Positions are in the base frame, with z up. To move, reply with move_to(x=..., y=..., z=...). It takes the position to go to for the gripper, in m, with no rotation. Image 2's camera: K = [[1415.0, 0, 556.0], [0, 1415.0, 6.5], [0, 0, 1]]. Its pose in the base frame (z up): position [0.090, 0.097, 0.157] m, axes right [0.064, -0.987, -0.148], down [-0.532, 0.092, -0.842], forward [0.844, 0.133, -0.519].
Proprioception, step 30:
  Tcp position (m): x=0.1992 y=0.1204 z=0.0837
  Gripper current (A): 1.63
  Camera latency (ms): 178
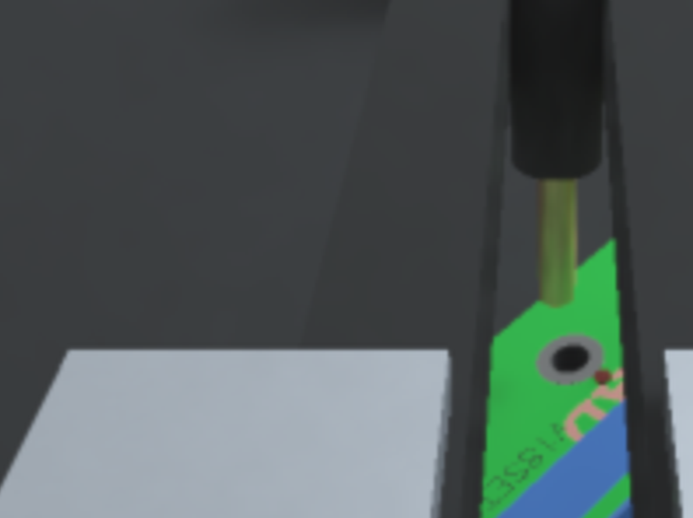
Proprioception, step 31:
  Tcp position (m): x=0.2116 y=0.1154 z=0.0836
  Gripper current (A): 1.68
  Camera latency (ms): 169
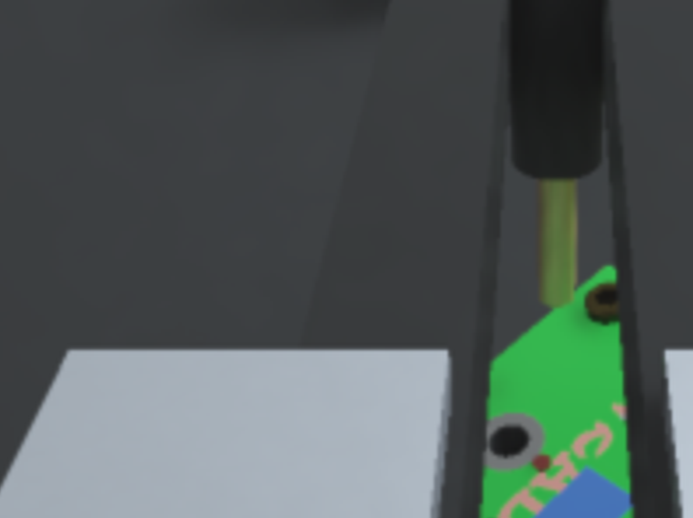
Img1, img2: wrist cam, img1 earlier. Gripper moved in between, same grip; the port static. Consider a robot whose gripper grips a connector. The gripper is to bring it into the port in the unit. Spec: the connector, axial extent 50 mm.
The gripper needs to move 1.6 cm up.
move_to(x=0.2116, y=0.1154, z=0.0996)

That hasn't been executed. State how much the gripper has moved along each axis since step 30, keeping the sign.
x=0.0124 y=-0.0050 z=-0.0001

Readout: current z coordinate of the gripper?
0.0836 m
